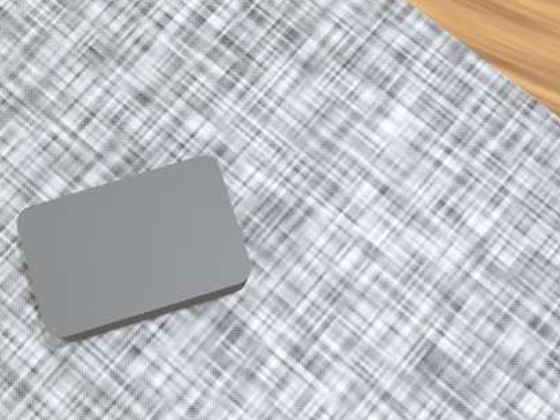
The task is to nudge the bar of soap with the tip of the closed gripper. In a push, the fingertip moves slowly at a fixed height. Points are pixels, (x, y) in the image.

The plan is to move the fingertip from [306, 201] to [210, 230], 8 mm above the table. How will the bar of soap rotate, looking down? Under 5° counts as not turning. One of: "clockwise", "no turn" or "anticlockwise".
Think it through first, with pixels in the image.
In the image, it goes mostly left.
The center of mass is at [136, 250].
The push's line passes through the center of mass.
Pushing left, through the center of mass, slides it with almost no turn.
Answer: no turn
